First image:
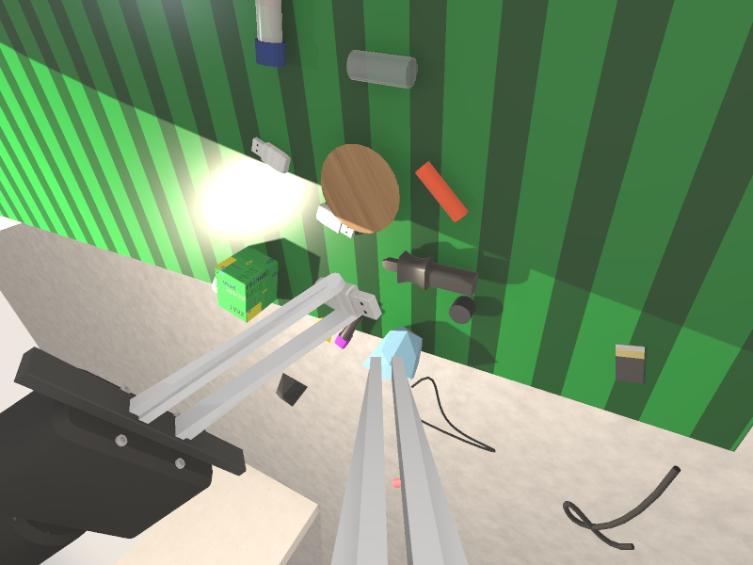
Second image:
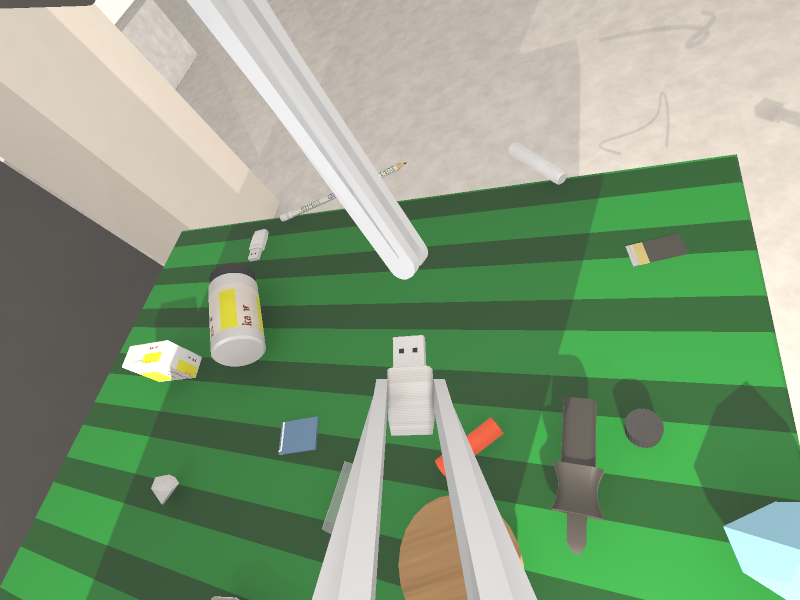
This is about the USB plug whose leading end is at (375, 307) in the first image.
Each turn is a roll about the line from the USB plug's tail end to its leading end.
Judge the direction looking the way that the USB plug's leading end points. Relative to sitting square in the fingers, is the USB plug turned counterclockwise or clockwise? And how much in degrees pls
13 degrees counterclockwise

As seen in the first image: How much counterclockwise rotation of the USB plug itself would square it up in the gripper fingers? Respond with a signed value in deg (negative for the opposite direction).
+13

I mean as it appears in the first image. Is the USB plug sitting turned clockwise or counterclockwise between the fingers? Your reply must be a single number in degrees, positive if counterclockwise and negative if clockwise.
-13

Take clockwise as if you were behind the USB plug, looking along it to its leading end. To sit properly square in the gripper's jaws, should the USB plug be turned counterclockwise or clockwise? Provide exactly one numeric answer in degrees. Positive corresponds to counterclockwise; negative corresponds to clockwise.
-13
